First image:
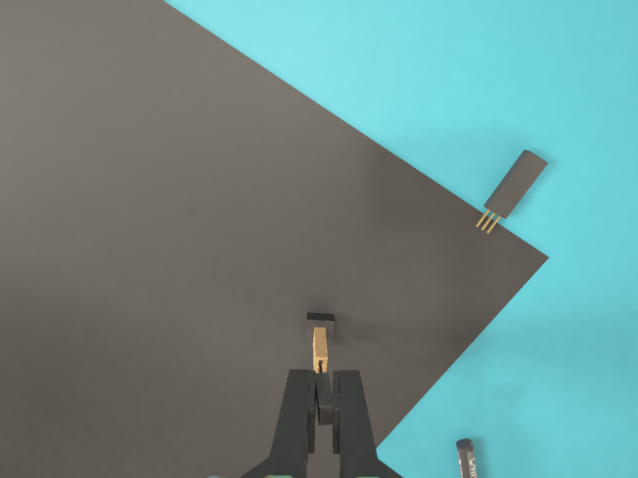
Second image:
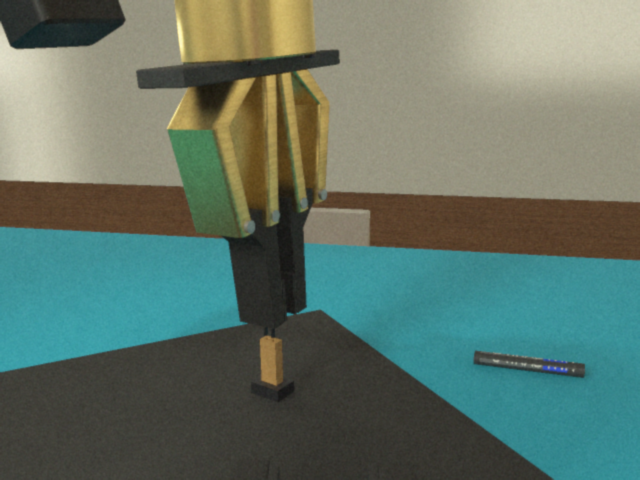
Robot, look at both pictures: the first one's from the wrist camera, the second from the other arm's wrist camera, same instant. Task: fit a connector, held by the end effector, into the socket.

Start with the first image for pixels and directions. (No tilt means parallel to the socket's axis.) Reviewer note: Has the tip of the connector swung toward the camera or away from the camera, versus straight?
The tip has swung 2.4° toward the camera.

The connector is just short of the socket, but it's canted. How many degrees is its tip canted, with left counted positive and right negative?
+3.3°

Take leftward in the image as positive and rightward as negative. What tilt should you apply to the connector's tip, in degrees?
-3.3°

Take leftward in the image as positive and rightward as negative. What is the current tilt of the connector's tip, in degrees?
3.3°
